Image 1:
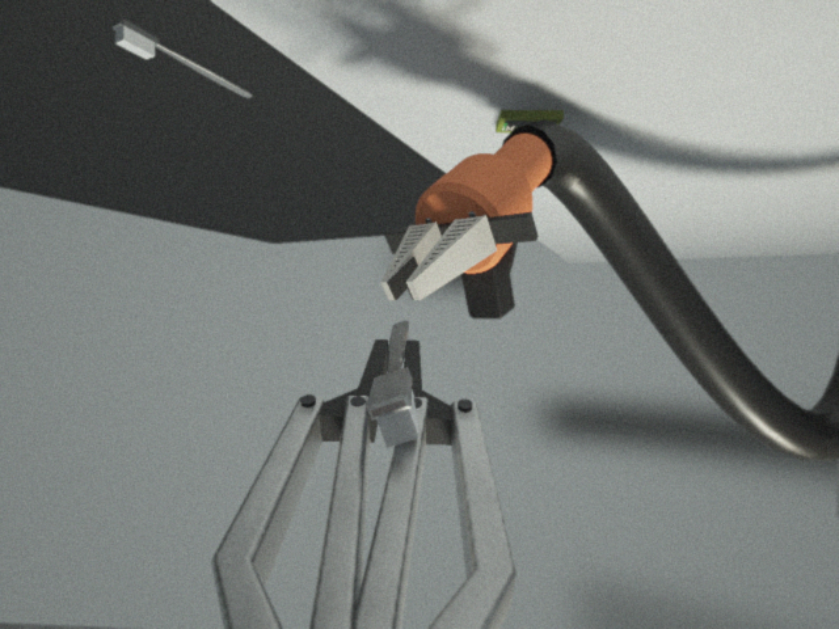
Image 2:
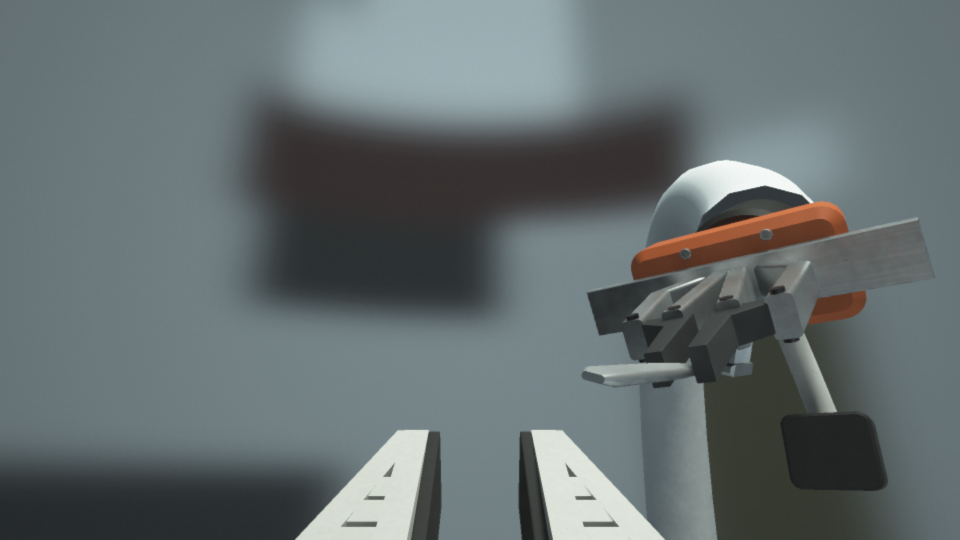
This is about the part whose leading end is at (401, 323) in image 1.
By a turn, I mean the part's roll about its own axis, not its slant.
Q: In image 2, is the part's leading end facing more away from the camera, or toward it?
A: Toward
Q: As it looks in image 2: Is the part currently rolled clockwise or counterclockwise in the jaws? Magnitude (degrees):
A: Clockwise, 20°
